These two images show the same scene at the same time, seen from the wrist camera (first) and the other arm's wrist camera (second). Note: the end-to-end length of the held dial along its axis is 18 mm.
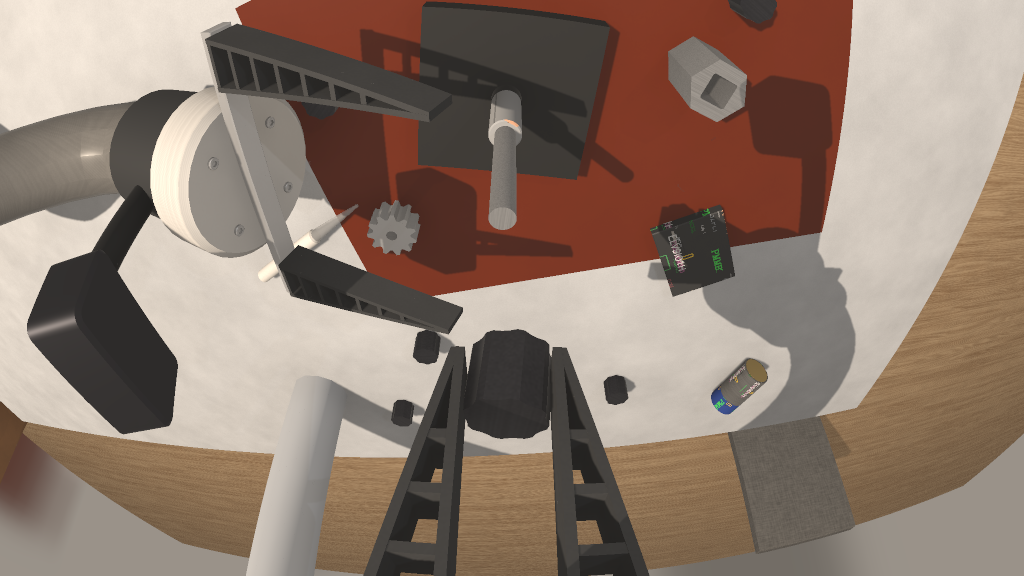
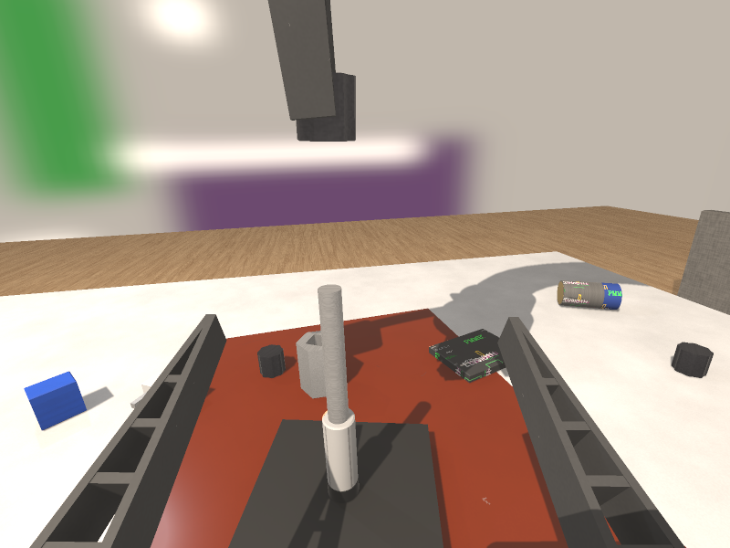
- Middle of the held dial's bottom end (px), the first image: (512, 352)
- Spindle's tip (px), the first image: (502, 218)
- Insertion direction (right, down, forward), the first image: [0.00, -0.70, 0.71]
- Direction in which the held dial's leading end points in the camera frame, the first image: [0.09, -0.73, 0.68]
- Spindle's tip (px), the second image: (329, 288)
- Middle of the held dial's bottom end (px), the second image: (326, 140)
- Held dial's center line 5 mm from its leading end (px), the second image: (325, 123)
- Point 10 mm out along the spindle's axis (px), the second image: (327, 261)
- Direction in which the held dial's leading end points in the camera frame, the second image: [-0.01, 0.92, 0.40]
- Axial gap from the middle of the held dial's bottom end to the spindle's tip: 48.7 mm
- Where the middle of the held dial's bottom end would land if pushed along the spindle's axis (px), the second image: (335, 285)
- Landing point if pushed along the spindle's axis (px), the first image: (512, 224)
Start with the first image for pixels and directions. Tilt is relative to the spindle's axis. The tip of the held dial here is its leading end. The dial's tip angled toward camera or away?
toward
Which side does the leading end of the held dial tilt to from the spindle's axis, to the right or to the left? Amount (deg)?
4.7° right
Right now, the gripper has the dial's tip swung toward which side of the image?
Right
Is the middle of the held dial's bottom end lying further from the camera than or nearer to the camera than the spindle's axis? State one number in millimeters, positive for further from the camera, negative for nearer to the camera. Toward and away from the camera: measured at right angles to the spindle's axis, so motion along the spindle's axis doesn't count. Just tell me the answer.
+2.0
